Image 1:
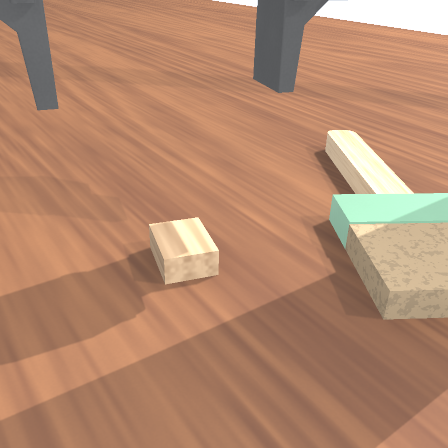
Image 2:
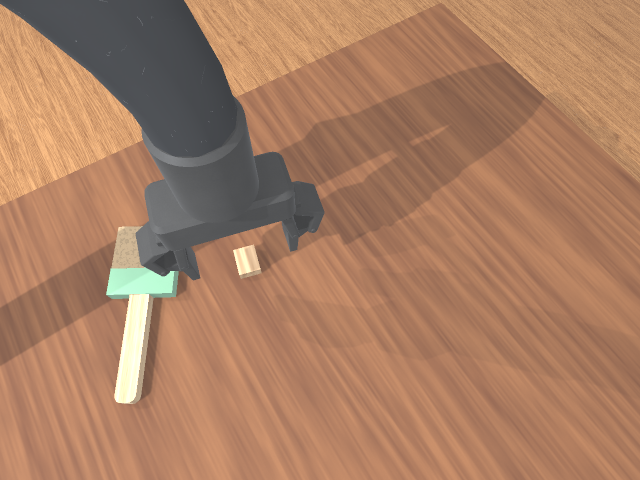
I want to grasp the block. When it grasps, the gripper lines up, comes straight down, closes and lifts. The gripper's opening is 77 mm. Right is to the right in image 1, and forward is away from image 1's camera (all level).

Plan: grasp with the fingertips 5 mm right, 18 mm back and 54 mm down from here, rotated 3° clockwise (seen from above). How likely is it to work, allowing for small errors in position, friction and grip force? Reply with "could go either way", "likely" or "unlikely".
could go either way
